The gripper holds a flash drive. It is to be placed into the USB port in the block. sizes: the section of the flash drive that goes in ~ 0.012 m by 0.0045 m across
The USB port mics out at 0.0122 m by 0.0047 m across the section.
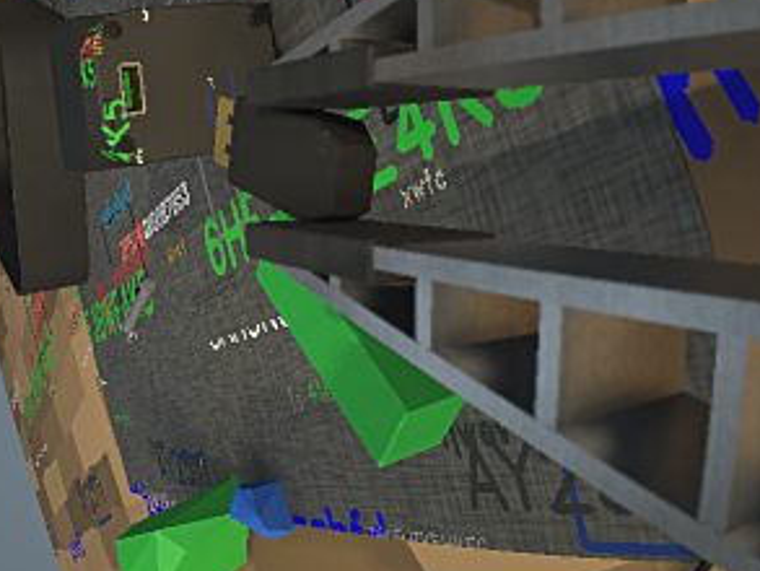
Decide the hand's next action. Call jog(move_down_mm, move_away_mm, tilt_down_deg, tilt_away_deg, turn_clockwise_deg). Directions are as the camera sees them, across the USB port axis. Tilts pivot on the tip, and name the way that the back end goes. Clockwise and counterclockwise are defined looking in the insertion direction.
jog(-11.5, 6.1, -11, 1, -8)
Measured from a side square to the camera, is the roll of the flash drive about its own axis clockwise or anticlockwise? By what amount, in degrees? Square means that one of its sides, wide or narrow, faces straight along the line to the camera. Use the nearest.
19 degrees anticlockwise
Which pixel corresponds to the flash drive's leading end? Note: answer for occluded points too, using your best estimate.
[226, 129]
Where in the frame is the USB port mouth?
[132, 88]
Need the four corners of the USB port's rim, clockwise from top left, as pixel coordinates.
[120, 66], [137, 64], [143, 110], [126, 112]
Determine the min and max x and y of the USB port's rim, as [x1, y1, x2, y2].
[120, 64, 143, 112]
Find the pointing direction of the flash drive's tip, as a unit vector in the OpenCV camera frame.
[-0.49, -0.21, 0.85]
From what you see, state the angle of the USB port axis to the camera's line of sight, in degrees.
19
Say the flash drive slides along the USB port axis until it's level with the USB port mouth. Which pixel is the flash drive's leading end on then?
[116, 135]
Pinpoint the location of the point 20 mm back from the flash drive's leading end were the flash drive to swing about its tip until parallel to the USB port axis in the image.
[278, 126]
